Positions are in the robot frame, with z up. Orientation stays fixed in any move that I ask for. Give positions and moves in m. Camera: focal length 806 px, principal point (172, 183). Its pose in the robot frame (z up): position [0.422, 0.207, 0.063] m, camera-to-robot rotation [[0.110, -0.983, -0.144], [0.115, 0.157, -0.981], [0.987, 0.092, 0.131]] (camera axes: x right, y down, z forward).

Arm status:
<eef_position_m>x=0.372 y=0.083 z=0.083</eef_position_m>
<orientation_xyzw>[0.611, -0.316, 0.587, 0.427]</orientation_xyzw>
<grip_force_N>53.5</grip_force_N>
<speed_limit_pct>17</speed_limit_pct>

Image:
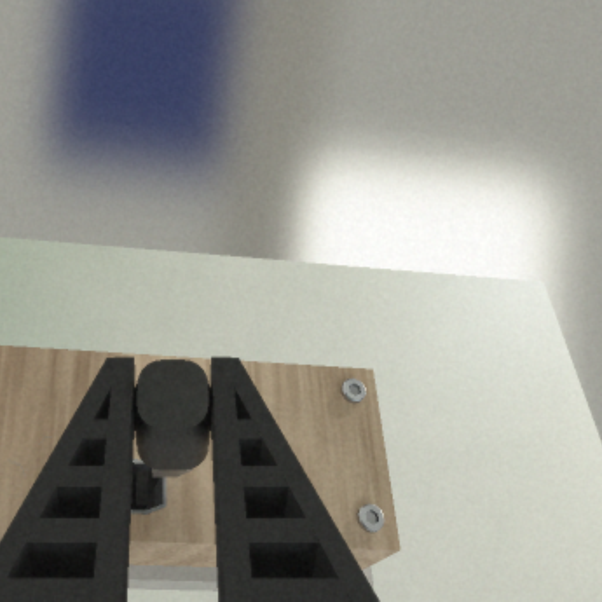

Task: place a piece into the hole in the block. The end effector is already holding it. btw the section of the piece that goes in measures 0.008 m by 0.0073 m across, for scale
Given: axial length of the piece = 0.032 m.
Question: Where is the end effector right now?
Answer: x=0.372 y=0.083 z=0.083
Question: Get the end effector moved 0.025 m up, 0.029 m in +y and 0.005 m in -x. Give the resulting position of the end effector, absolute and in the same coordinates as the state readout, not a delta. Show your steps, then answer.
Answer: Now at x=0.372 y=0.083 z=0.083
Move by x=-0.005 y=0.029 z=0.025
x: 0.372 - 0.005 = 0.367
y: 0.083 + 0.029 = 0.112
z: 0.083 + 0.025 = 0.108
Final answer: x=0.367 y=0.112 z=0.108
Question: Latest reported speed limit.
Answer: 17%
